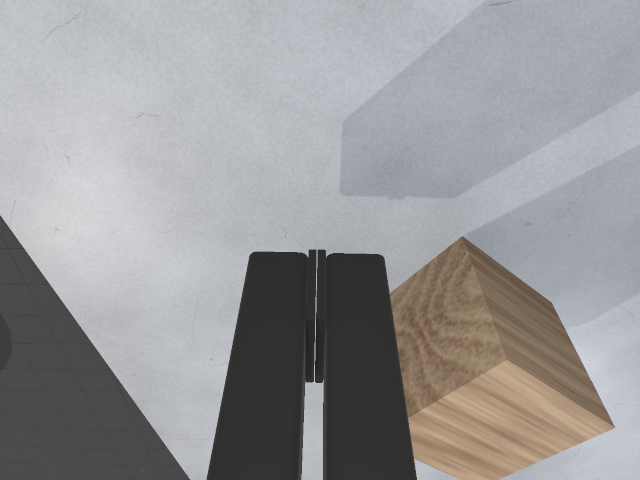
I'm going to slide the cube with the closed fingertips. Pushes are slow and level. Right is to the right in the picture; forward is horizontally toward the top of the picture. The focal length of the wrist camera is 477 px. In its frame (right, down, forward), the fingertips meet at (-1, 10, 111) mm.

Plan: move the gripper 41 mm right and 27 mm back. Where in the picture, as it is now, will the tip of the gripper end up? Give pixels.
(471, 355)

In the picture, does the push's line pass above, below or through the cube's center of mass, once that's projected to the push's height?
Above it

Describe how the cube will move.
It slides, and turns clockwise by about 25° (seen from above).
